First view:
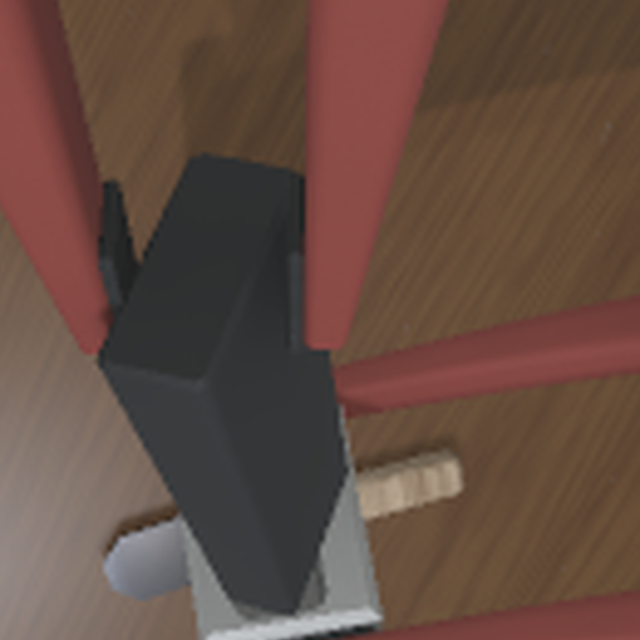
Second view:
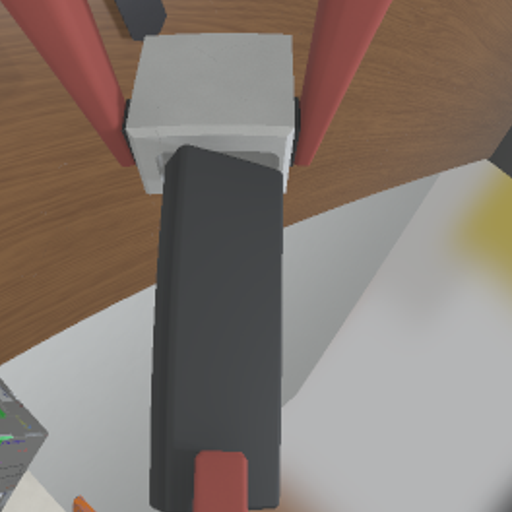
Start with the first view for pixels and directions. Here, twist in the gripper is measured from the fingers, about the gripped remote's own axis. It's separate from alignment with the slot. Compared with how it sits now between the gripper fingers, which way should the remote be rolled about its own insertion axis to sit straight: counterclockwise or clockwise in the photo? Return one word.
counterclockwise
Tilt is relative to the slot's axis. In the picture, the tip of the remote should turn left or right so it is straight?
left
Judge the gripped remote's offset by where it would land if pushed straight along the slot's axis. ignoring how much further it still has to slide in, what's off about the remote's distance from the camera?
it's too close
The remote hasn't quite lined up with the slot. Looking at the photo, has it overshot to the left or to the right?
It has overshot to the right.
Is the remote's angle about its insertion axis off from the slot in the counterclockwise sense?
No.
